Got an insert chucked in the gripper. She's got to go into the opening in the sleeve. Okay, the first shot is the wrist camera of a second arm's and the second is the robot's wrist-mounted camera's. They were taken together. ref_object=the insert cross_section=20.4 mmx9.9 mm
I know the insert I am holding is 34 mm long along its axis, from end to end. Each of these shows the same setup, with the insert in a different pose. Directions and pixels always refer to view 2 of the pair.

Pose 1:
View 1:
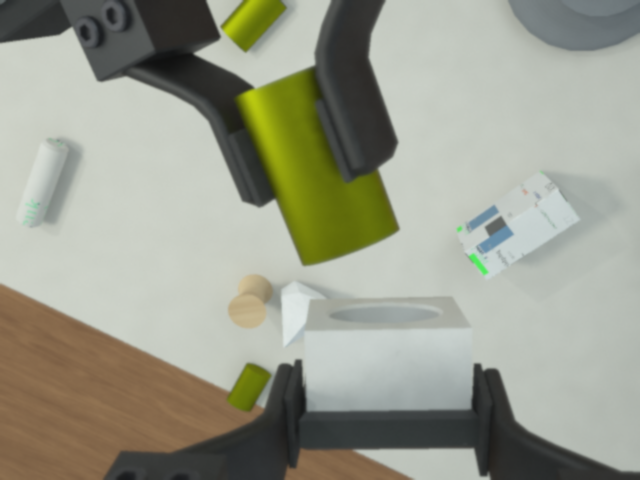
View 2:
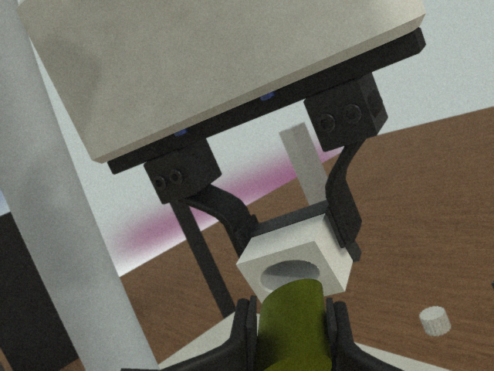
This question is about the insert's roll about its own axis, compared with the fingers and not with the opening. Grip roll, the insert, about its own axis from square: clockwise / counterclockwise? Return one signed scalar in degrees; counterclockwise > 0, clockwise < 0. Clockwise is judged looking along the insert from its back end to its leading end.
31

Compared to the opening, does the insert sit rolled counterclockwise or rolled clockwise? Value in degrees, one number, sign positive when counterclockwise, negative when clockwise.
2

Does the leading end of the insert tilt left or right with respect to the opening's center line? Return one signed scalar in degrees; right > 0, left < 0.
-11

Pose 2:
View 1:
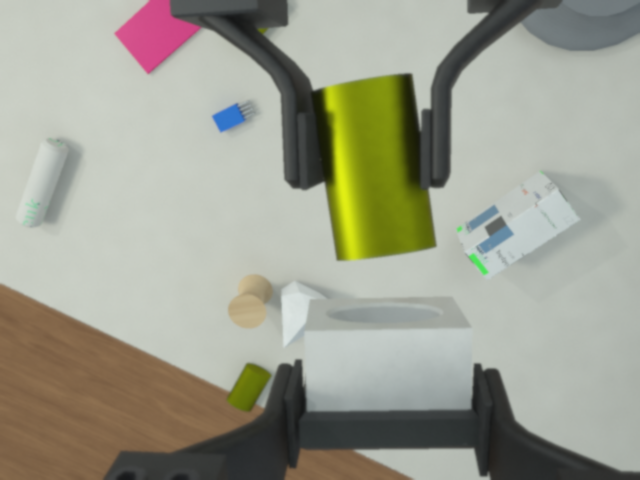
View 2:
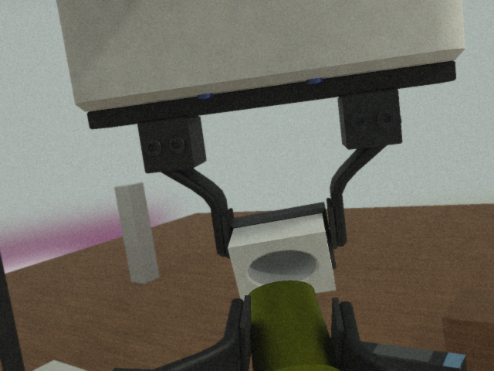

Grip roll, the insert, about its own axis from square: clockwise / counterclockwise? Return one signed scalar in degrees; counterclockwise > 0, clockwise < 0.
6

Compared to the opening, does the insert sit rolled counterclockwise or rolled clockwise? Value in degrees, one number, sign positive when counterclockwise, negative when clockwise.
-5

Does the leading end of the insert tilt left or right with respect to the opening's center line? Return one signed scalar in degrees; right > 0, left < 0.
-9
